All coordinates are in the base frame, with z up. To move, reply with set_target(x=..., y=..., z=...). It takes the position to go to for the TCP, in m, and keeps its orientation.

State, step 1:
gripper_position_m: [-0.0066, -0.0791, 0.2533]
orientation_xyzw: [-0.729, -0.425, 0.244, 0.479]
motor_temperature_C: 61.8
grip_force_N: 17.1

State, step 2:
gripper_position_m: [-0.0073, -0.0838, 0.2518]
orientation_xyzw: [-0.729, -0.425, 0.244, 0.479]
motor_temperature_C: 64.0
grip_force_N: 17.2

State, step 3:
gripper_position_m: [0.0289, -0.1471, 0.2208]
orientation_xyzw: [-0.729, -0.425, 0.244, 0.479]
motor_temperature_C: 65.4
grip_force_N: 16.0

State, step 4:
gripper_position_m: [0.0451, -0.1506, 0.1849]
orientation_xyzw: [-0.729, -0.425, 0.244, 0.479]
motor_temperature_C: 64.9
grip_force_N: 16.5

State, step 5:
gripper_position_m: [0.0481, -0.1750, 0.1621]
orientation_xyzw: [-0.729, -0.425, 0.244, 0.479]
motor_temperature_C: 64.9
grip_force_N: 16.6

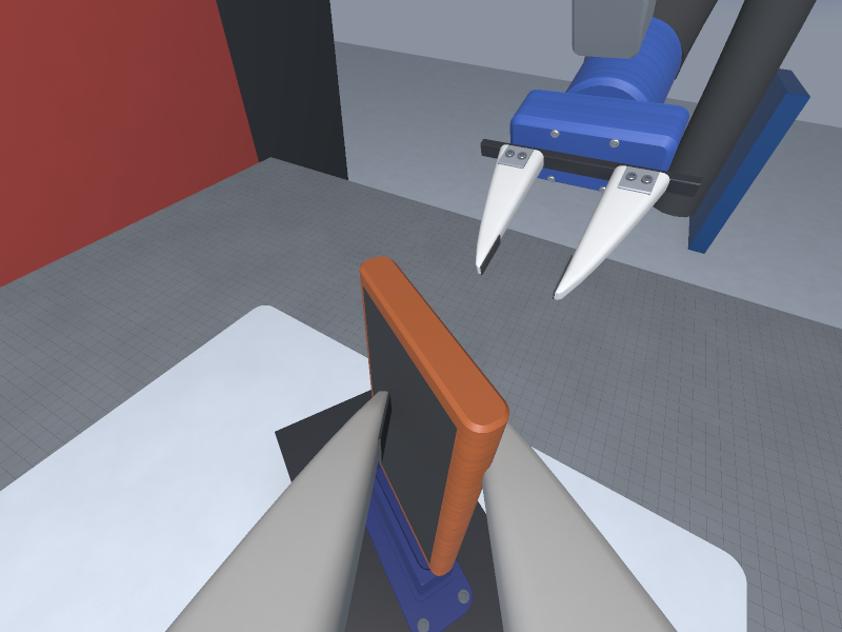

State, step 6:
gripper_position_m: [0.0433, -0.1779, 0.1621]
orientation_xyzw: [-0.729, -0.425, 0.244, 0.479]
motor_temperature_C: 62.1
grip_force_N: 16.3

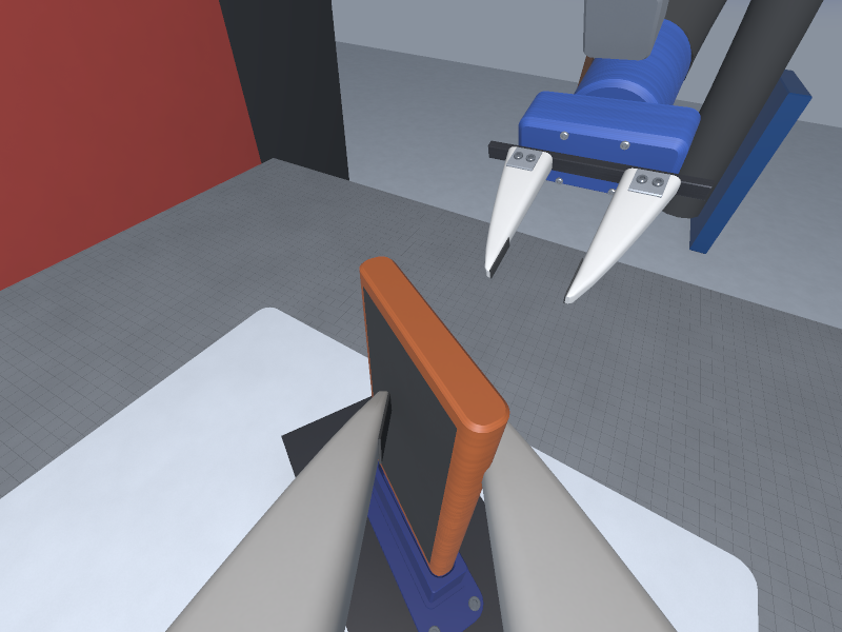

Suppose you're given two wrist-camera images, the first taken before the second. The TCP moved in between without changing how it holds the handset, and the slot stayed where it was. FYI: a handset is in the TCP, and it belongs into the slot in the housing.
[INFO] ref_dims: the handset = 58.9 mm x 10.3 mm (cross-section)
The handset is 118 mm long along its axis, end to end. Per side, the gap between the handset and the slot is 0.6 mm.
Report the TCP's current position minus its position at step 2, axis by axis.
[0.0506, -0.0941, -0.0897]

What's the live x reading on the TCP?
0.0433 m
